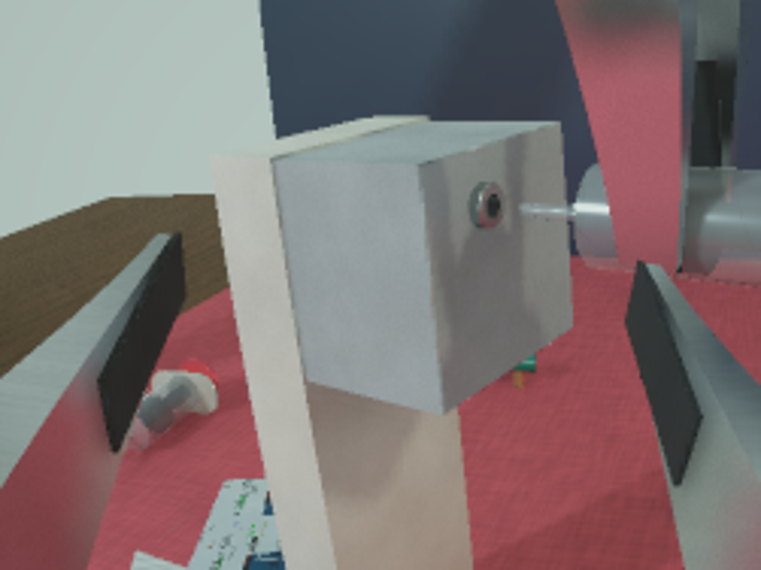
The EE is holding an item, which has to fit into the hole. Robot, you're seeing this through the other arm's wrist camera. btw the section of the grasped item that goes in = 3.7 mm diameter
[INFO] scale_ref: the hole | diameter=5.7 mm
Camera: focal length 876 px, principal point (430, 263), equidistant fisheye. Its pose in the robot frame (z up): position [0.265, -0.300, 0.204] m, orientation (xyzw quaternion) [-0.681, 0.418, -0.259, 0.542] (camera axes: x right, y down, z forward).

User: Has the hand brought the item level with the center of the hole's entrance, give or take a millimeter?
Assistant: No
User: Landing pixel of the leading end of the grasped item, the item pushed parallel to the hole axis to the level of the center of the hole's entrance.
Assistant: (494, 207)
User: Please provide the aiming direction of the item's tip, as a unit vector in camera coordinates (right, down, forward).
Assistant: [-0.79, -0.10, 0.61]
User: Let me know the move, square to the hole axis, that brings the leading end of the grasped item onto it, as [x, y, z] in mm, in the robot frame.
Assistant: [-0.6, 0.1, 0.6]
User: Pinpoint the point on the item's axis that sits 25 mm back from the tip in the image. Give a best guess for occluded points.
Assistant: (623, 217)
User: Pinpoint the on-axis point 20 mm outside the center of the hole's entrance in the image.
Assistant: (569, 211)
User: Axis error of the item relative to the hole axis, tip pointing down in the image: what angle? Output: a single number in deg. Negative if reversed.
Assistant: 0
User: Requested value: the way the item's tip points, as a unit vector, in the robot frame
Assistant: [0.11, 0.99, 0.00]
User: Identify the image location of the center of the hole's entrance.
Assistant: (493, 206)
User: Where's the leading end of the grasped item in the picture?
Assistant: (522, 209)
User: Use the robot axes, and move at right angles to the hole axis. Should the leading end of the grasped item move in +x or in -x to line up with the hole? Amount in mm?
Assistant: 0.6 mm -x
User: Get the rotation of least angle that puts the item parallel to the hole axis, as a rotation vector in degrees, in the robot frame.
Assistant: [0, 0, 0]
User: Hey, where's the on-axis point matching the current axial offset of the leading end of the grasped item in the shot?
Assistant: (521, 208)
